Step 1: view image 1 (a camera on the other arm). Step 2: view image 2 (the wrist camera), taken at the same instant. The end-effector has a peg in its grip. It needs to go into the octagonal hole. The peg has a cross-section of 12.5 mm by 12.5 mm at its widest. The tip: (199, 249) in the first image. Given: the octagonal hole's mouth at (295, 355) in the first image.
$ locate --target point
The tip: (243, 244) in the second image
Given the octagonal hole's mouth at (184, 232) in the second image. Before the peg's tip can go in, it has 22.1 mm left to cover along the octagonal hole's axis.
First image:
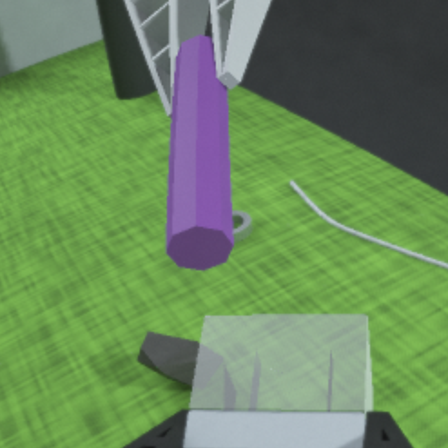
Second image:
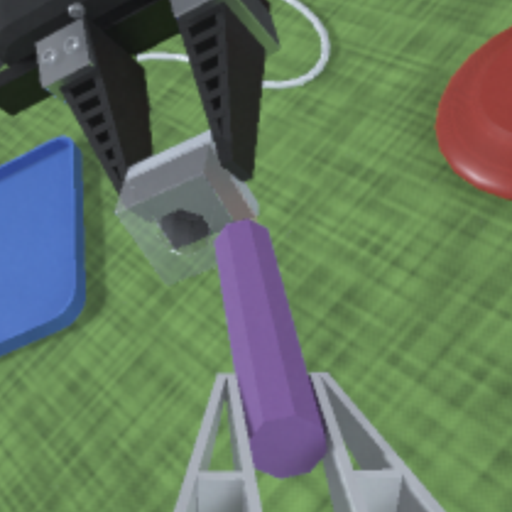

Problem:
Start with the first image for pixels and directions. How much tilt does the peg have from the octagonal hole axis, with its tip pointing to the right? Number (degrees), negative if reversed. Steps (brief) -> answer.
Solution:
Tip at (199, 249)
50 mm back along its center line: (200, 94)
If it were straight, that would be at (238, 89)
The difference has a component of 37.6 px to the left
At about 4.08 px/mm, that's 37.6 / 4.08 = 9.2 mm
Its tail end leans asin(9.2 / 50) = 11° that way, so its tip points to the right
So: 11
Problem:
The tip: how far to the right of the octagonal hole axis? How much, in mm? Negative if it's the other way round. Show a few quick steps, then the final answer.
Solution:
Tip at (199, 249), octagonal hole at (295, 355)
Gap along the axis ≈ 22.1 mm
Pushed straight in, it lands at (179, 347)
Its miss has a component of 115.7 px to the left
Scale that way ≈ 5.65 px/mm
Offset = 115.7 / 5.65 = 20.5 mm
So: -20.5
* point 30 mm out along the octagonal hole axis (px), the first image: (308, 226)
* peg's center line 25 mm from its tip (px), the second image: (256, 305)
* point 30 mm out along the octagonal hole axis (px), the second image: (168, 305)
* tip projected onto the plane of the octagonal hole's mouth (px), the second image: (249, 194)
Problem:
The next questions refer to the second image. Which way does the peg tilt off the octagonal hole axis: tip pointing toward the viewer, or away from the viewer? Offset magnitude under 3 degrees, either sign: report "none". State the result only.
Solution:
away
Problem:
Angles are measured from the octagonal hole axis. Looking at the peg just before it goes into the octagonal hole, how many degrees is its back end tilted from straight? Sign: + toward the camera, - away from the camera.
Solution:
+7°
